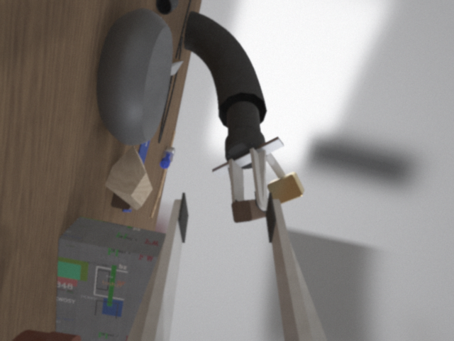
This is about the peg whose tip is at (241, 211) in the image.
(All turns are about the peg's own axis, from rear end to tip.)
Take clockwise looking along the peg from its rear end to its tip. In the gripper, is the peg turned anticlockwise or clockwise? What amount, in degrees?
12° anticlockwise

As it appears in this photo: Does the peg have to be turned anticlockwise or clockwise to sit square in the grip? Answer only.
anticlockwise
